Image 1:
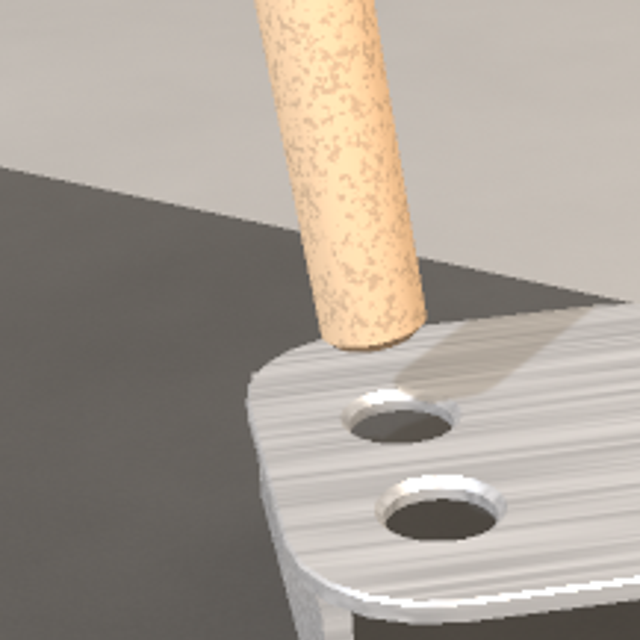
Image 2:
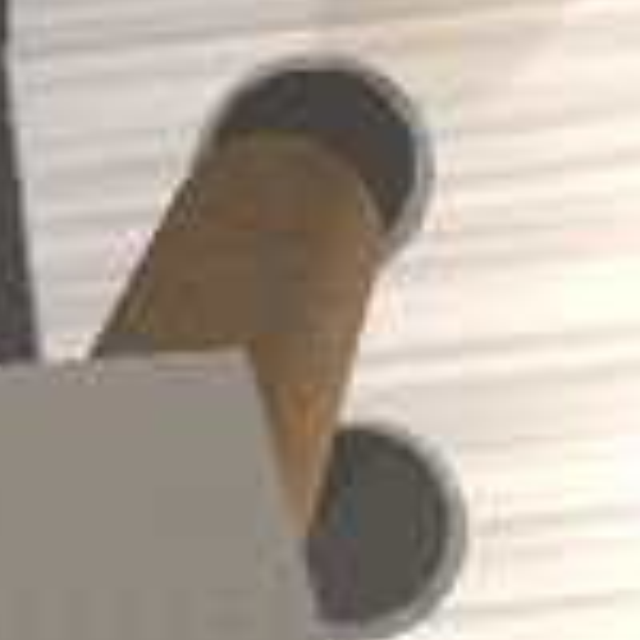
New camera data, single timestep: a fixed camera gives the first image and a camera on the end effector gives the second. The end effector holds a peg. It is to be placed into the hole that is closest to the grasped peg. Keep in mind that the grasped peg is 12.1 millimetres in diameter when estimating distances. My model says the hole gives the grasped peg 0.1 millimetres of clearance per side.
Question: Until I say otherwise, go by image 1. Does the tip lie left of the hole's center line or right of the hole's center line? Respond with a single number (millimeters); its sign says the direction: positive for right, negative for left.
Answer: -2.6
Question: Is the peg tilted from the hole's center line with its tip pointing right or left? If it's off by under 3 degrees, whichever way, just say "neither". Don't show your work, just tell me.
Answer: Right
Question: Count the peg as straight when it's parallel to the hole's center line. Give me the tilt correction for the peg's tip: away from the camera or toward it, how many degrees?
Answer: Away from the camera, 3.0°
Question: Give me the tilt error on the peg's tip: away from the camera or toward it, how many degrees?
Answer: Toward the camera, 3.0°
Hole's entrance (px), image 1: [400, 415]
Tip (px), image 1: [375, 335]
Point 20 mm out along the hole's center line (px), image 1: [396, 252]
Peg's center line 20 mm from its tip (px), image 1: [343, 161]
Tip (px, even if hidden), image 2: [276, 234]
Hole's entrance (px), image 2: [313, 171]
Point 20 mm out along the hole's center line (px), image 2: [334, 268]
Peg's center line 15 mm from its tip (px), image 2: [251, 295]
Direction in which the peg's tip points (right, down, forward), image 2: [0.09, -0.11, 0.99]
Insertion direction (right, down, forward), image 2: [-0.04, -0.17, 0.98]
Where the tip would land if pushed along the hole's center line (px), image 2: [267, 184]
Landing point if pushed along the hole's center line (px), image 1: [378, 420]
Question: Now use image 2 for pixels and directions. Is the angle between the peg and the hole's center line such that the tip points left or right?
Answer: Right
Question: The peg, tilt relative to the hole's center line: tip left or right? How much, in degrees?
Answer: Right, 6.9 degrees
